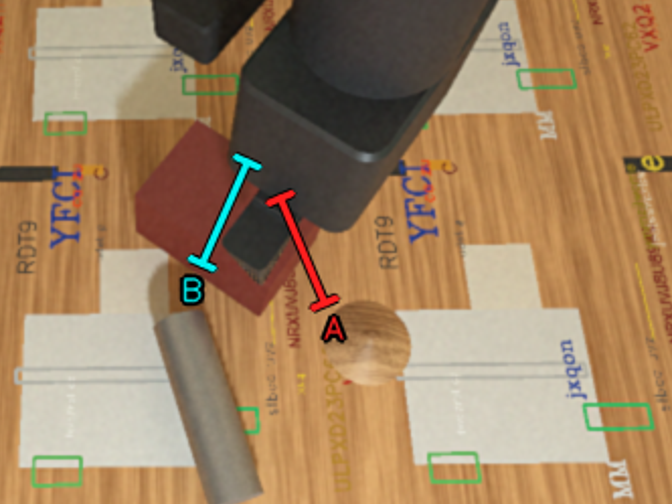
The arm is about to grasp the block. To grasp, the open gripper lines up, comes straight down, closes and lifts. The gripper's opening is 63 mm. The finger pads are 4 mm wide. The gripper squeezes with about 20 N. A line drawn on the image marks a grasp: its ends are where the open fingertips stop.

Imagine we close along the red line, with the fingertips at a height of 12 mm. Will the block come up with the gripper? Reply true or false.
false
